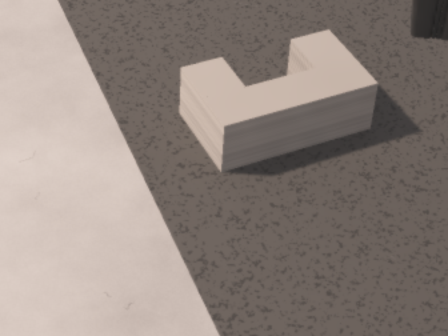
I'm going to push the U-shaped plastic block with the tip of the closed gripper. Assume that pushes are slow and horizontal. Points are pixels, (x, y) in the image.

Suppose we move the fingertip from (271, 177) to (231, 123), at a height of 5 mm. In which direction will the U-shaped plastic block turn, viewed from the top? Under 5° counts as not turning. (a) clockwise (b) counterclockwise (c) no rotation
a

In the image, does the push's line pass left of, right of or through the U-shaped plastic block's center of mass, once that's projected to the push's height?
Left of it

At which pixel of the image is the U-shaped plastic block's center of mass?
(280, 102)

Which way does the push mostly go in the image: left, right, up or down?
up
